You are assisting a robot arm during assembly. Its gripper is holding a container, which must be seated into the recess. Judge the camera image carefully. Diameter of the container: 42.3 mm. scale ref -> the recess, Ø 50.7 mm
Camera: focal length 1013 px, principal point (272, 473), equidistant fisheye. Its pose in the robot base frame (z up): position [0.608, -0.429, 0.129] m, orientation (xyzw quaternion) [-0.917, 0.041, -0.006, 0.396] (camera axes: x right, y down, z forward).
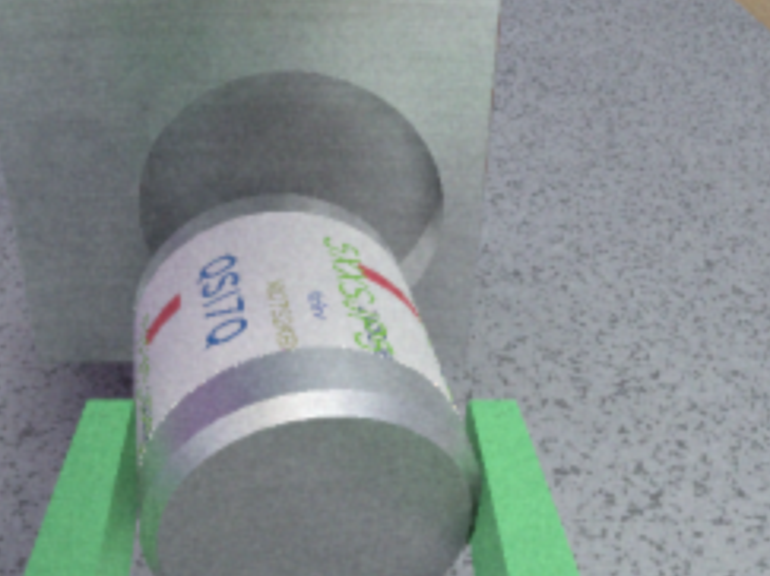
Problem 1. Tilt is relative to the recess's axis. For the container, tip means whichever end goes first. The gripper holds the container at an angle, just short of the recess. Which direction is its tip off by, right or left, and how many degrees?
Left, 9 degrees
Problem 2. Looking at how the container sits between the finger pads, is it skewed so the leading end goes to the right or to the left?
Left
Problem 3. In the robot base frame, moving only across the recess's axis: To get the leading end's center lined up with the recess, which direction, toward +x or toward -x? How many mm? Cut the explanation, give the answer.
2.9 mm +x
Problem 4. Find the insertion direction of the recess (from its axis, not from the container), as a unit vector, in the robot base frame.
[0.13, 0.99, 0.00]
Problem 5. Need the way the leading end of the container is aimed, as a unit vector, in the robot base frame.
[-0.04, 1.00, 0.00]
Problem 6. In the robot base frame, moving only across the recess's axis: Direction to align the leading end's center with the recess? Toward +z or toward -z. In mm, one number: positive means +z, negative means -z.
7.8
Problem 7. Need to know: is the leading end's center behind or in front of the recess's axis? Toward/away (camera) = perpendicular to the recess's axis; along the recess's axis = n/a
Behind
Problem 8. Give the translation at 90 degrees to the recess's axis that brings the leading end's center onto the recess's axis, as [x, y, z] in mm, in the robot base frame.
[2.9, -0.4, 7.8]
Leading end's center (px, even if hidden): (269, 307)
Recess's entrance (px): (290, 213)
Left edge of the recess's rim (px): (138, 203)
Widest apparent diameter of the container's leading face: 243 px
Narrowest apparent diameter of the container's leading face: 200 px
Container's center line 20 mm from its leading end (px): (285, 386)
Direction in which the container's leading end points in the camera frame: [-0.12, -0.68, 0.72]
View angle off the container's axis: 35 deg
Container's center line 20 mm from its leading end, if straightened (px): (262, 386)
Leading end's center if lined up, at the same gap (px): (287, 265)
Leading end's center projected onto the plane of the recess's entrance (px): (273, 253)
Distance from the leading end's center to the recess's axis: 8.4 mm
